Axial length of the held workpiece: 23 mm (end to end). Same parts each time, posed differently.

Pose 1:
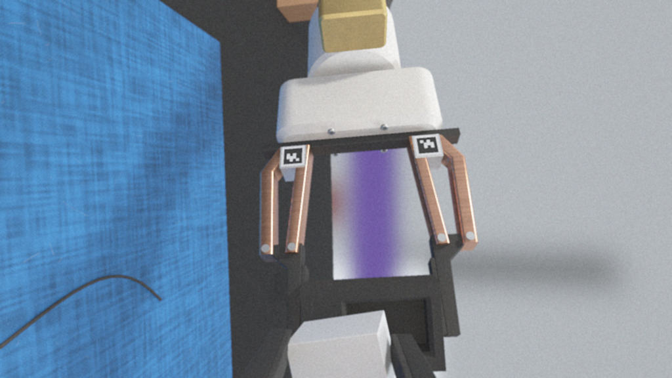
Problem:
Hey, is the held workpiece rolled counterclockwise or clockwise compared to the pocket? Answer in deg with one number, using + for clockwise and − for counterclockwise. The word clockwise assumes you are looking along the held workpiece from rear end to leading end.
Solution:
-9
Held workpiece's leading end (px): x=348, y=342
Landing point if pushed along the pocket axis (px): x=350, y=328
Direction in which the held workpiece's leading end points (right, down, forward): [0.23, -0.01, 0.97]

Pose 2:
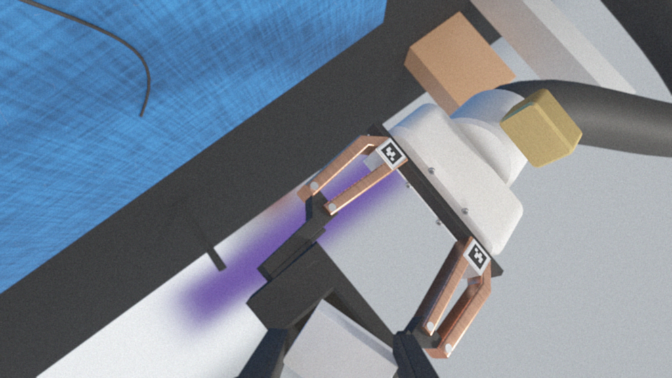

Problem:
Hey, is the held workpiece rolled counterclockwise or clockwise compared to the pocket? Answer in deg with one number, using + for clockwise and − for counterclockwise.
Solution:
-16

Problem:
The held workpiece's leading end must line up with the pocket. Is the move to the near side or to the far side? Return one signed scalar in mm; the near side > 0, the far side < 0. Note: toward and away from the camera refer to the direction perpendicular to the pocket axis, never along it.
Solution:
-0.4
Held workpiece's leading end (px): x=342, y=346
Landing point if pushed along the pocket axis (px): x=340, y=341
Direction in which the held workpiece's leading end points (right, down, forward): [0.06, 0.16, 0.99]

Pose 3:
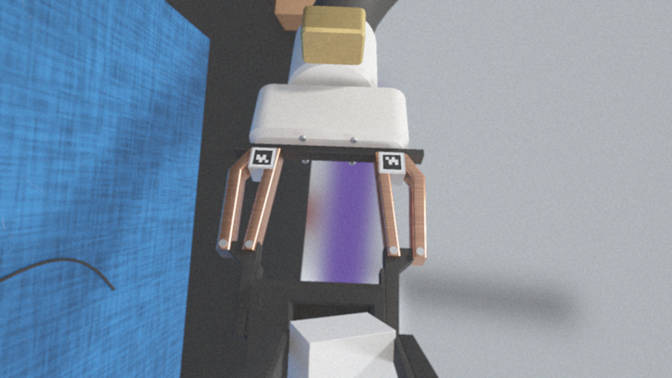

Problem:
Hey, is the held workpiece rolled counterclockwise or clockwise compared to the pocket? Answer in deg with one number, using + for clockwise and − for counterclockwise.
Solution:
0

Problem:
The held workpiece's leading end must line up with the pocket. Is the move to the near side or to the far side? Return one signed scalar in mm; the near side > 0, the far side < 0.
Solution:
-2.4
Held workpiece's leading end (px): x=329, y=343
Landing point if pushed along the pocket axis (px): x=330, y=326
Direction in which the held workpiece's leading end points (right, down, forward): [-0.42, 0.01, 0.91]

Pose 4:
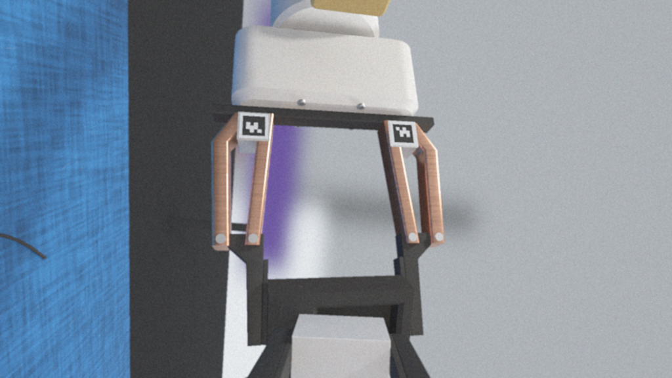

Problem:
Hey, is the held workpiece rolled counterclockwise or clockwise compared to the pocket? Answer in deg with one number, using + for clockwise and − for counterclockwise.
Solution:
0

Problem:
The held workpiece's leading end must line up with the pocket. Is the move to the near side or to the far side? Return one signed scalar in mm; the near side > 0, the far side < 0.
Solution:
-3.6
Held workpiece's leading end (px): x=340, y=342
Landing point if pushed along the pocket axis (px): x=337, y=334
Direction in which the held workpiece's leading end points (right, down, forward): [0.02, 0.00, 1.00]

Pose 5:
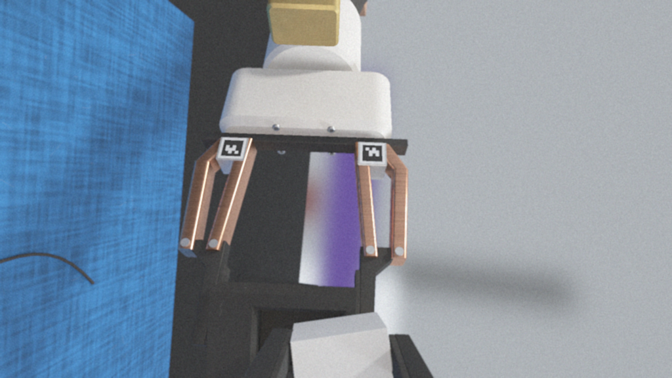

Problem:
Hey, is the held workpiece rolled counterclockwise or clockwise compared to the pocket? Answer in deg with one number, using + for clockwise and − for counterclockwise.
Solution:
-9

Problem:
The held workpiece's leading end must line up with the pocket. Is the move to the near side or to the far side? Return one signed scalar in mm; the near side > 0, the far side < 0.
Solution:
-3.2
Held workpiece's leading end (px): x=338, y=344
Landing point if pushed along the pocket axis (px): x=339, y=340
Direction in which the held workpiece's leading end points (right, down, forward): [-0.06, 0.09, 0.99]

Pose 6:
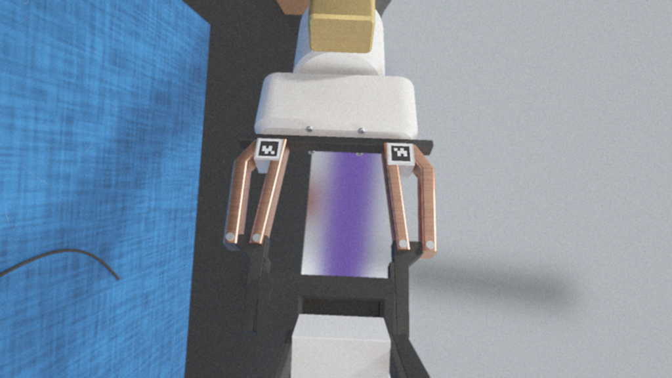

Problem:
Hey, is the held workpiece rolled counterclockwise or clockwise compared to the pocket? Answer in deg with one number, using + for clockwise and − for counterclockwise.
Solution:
0

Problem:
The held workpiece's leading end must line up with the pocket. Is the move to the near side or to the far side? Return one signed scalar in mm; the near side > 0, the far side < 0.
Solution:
0.0
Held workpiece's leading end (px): x=340, y=342
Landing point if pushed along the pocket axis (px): x=340, y=326
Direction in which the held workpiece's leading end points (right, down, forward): [0.02, 0.00, 1.00]

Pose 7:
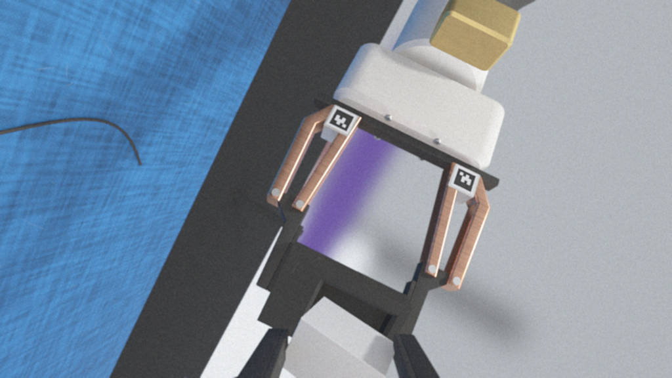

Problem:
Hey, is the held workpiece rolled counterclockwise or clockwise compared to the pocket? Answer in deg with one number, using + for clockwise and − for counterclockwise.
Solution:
0

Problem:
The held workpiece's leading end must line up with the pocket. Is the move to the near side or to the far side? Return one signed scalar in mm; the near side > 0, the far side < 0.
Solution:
-2.3
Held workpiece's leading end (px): x=348, y=341
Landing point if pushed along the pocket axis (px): x=349, y=317
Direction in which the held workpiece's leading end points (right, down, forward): [0.35, -0.06, 0.93]

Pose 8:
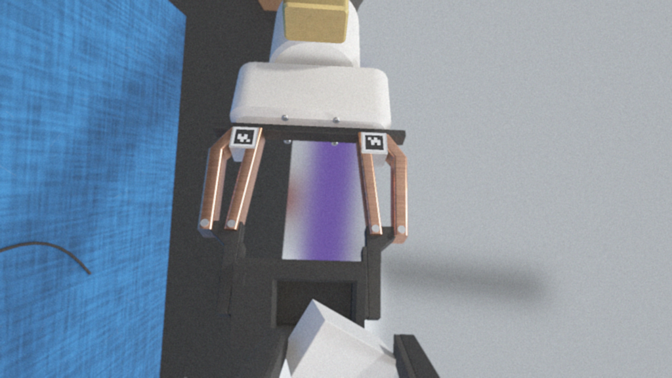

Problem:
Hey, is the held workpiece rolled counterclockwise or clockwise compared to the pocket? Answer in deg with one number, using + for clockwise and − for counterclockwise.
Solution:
31

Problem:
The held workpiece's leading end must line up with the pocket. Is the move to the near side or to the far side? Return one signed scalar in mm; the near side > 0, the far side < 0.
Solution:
7.2
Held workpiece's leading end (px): x=332, y=341
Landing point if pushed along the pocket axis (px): x=331, y=322
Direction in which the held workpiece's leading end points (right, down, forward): [-0.27, -0.02, 0.96]
